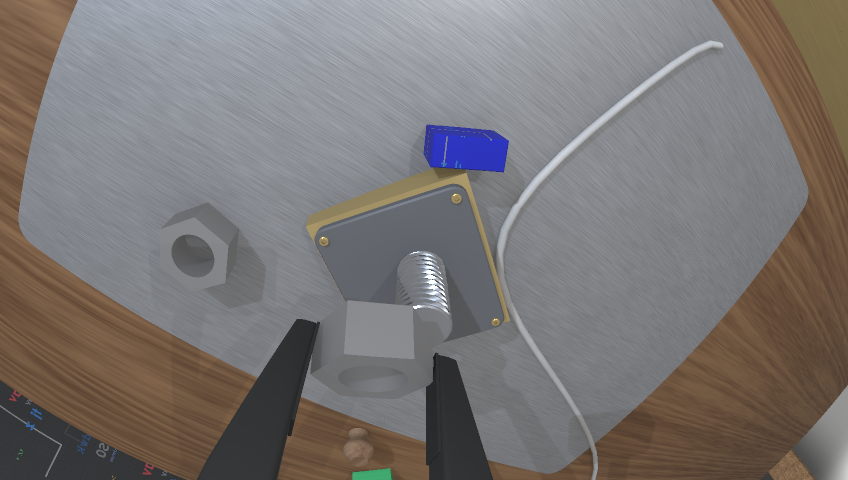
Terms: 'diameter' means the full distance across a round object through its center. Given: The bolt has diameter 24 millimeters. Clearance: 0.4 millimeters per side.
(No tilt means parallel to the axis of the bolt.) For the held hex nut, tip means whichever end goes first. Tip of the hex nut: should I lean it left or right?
Right.

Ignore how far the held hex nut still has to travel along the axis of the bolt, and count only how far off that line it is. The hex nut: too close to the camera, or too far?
Too close

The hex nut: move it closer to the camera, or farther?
Farther

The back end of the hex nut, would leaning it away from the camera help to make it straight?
No

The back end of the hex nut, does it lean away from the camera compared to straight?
Yes

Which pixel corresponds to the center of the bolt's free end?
(423, 328)

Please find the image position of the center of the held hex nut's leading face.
(374, 329)

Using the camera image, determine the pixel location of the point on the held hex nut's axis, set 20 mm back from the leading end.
(373, 378)

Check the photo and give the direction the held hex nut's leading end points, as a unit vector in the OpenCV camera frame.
[-0.04, -0.75, 0.66]

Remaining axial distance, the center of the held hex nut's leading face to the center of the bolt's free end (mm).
8.7 mm

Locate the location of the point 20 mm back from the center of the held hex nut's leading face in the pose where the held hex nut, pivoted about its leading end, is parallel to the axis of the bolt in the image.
(370, 367)

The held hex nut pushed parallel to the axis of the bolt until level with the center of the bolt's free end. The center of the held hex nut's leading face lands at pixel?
(375, 315)
